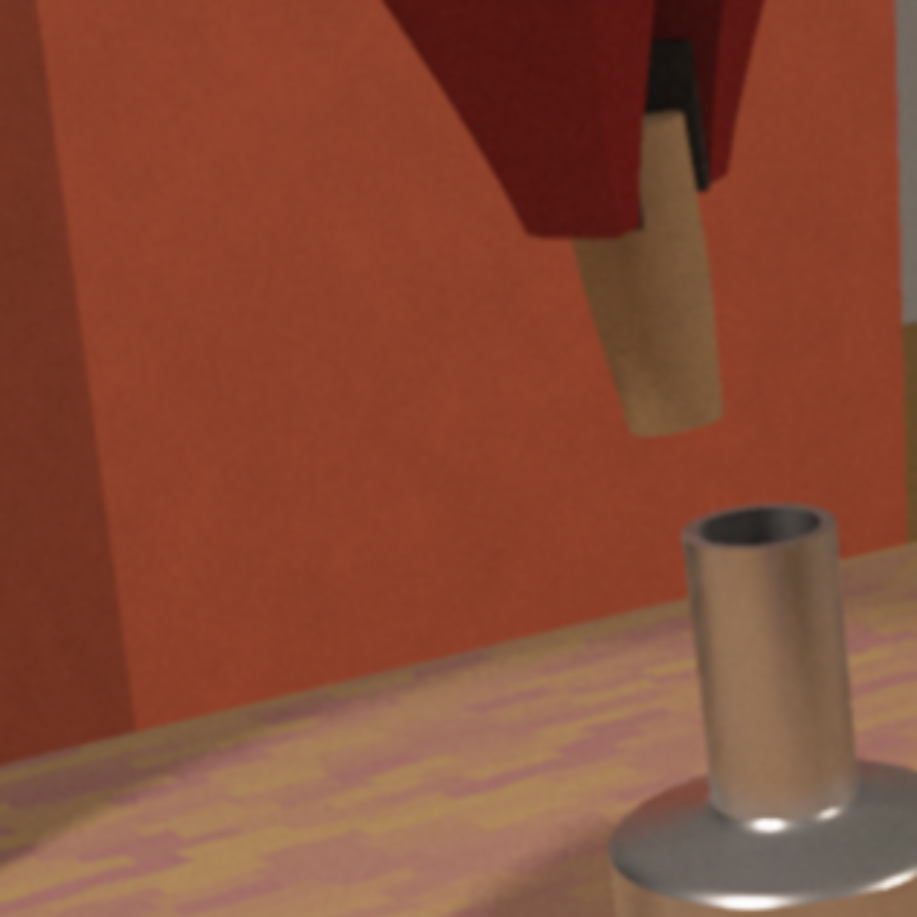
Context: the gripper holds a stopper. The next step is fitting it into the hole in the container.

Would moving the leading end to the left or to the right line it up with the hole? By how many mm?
Right, 11.0 mm

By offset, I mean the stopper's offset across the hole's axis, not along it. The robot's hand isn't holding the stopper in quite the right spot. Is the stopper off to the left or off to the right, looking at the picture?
It's off to the left.

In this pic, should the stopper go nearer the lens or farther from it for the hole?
Farther

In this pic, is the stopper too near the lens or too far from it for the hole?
Too near

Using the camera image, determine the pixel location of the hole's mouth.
(758, 526)

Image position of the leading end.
(676, 423)

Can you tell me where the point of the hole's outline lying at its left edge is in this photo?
(696, 532)

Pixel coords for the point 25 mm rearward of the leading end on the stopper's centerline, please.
(642, 259)

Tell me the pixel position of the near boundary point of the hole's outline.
(761, 544)

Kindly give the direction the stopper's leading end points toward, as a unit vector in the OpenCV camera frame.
[0.17, 0.90, 0.39]

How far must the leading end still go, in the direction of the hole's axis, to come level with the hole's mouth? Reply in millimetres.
18.4 mm

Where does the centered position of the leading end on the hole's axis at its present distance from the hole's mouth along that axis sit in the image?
(747, 411)
